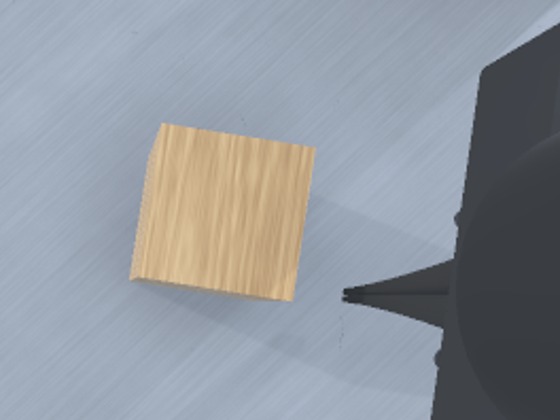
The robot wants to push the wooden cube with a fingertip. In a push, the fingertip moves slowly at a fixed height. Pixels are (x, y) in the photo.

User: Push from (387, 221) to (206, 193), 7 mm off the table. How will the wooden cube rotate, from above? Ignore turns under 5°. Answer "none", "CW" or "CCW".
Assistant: CCW
